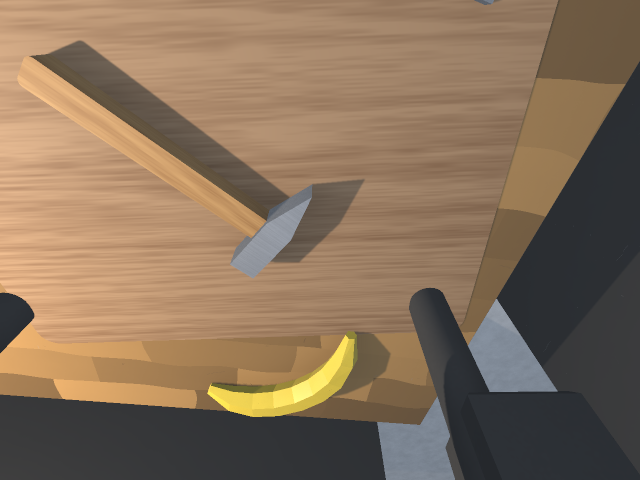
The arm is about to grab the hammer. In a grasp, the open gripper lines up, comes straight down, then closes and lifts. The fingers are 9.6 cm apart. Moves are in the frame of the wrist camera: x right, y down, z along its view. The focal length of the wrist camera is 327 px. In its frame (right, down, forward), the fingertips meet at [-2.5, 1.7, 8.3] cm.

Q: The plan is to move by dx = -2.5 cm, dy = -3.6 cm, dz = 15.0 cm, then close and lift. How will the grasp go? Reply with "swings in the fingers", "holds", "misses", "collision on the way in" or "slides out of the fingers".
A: holds

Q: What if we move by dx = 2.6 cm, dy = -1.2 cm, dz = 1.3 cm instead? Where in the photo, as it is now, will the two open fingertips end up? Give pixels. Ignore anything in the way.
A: [161, 258] and [486, 254]

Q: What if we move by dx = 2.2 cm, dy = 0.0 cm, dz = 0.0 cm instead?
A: [116, 307] and [494, 303]
